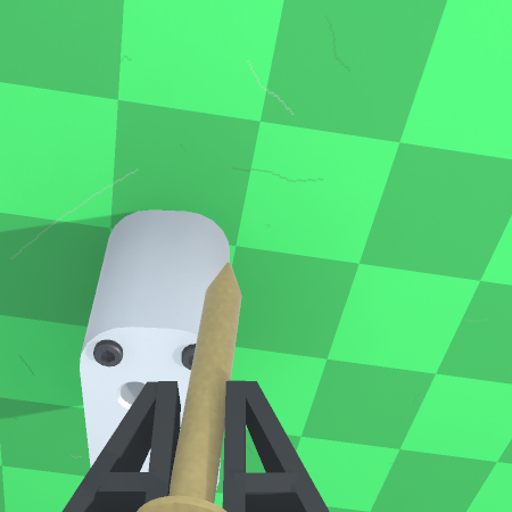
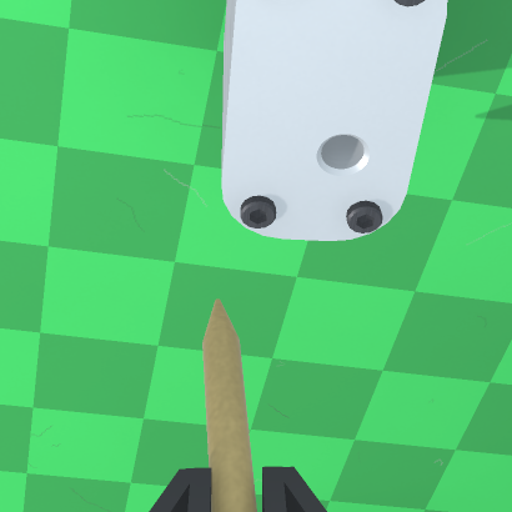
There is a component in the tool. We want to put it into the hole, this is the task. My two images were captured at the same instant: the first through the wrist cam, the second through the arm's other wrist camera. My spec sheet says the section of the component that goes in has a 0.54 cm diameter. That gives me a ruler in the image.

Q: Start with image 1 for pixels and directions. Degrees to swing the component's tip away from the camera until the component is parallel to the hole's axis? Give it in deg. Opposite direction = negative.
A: 2.0
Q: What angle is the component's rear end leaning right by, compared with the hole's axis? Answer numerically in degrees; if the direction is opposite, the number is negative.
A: -3.9
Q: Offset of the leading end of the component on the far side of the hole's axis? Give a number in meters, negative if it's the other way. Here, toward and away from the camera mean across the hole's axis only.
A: -0.0300
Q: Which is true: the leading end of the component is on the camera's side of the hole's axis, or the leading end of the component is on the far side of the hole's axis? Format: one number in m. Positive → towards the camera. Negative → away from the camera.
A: 0.0300
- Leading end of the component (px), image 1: (228, 264)
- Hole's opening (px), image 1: (135, 396)
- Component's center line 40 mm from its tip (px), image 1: (198, 454)
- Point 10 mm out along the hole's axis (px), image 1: (130, 434)
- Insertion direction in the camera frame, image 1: [0.06, -0.72, 0.69]
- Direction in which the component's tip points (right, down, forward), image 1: [0.13, -0.73, 0.67]
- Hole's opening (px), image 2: (343, 155)
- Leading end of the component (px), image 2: (217, 300)
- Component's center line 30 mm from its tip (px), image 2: (232, 486)
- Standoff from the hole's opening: 0.0002 m
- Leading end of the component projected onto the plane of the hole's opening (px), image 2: (217, 299)
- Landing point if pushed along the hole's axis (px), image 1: (228, 264)
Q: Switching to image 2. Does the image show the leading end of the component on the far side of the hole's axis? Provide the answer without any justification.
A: Yes
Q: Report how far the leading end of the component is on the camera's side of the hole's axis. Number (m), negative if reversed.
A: -0.0264
